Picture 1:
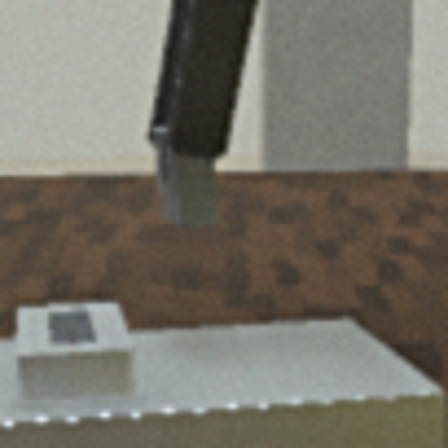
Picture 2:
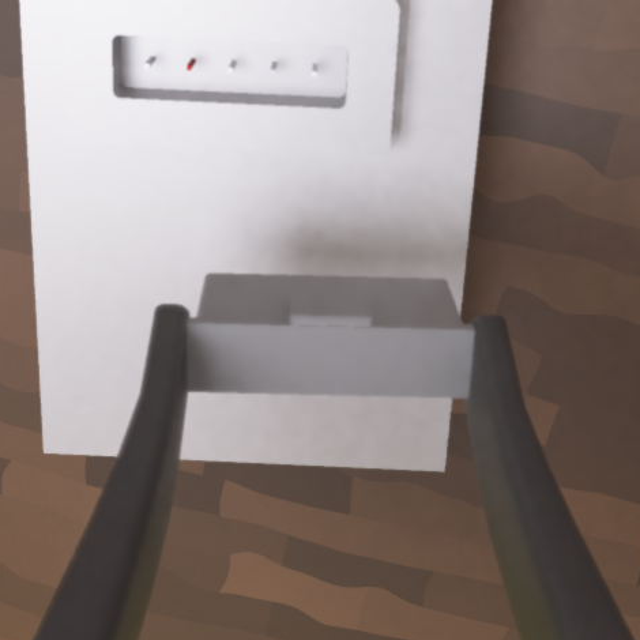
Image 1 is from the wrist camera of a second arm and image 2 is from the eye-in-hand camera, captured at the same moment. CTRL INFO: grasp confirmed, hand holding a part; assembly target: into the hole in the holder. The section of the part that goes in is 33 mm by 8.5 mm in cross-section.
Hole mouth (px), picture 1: (70, 326)
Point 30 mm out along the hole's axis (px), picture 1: (63, 182)
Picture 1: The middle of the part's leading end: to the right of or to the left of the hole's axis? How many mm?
Right, 26.0 mm
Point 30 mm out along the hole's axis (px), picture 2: (209, 120)
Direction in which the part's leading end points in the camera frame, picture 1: [0.07, 0.99, 0.14]
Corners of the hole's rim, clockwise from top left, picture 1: (48, 312), (88, 309), (97, 342), (50, 345)
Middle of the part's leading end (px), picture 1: (188, 220)
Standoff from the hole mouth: 19.0 mm
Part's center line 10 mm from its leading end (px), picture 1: (185, 174)
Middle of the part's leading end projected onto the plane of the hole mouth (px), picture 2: (326, 258)
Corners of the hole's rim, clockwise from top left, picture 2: (111, 34), (349, 45), (345, 109), (112, 98)
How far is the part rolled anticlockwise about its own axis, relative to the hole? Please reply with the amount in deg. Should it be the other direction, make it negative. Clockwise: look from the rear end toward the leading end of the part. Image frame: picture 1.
+1
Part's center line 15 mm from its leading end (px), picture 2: (328, 345)
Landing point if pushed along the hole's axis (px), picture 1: (191, 304)
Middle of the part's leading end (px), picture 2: (325, 304)
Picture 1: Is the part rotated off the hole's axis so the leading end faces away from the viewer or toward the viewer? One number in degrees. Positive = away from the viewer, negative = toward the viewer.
-2
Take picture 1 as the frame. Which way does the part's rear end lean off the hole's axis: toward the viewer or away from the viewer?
Away
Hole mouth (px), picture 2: (229, 72)
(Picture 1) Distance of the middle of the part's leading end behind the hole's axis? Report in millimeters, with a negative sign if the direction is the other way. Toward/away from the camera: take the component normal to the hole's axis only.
+17.1
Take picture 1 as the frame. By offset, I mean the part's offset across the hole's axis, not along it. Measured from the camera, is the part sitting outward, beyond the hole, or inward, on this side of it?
Outward
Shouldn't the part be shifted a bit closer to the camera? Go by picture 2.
Yes
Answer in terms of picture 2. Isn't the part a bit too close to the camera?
No
